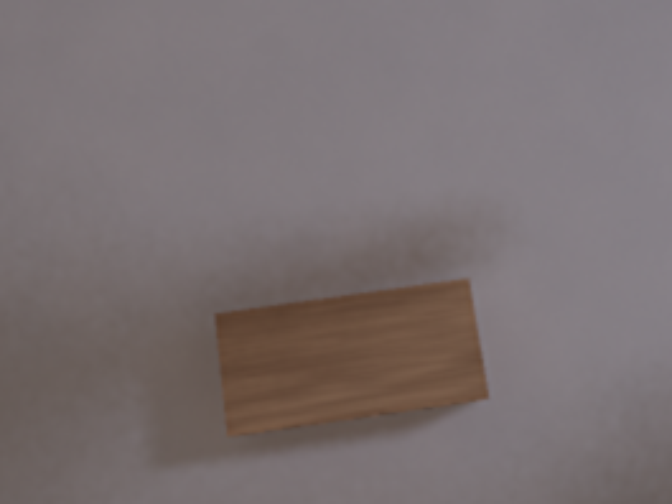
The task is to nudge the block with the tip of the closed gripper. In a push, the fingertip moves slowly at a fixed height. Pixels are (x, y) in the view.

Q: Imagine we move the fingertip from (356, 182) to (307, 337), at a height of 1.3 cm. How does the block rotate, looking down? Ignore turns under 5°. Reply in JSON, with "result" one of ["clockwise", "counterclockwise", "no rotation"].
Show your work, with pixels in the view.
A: In the view, it goes mostly down.
The center of mass is at (351, 358).
The push's line passes left of the center of mass.
Pushing down, left of the center of mass, turns it counterclockwise.
Answer: {"result": "counterclockwise"}
